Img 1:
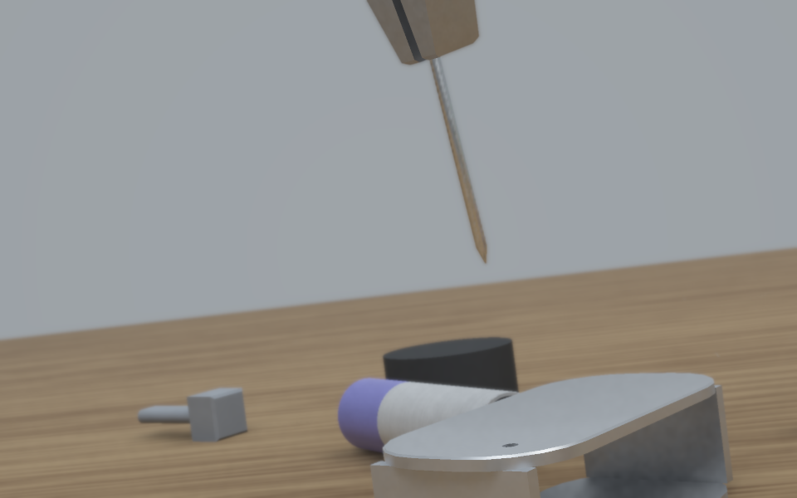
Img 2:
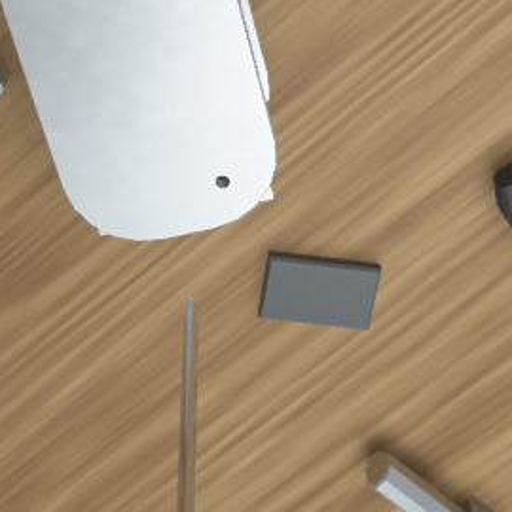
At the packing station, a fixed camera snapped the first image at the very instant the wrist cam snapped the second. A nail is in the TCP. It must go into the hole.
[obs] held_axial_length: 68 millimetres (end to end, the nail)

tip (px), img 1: (485, 264)
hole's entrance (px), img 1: (510, 445)
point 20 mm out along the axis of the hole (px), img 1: (496, 333)
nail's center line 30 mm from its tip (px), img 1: (445, 102)
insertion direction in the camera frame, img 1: [0.13, 0.99, 0.03]
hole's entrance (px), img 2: (222, 181)
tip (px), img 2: (191, 295)
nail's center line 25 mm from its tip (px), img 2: (186, 478)
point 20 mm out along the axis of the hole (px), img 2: (224, 259)
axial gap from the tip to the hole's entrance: 32.1 mm
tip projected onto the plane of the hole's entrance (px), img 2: (195, 163)
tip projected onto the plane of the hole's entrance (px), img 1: (507, 438)
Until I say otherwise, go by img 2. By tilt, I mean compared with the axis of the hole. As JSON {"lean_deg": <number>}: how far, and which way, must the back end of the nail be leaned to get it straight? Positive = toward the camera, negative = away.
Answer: {"lean_deg": 8}
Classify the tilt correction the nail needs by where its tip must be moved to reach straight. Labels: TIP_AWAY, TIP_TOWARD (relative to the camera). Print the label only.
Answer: TIP_AWAY
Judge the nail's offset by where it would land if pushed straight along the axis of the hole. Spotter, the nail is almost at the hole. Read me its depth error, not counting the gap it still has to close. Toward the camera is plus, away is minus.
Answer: +4.1 mm
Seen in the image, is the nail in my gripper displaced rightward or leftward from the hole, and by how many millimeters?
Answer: Leftward, 5.2 mm
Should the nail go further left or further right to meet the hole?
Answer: right
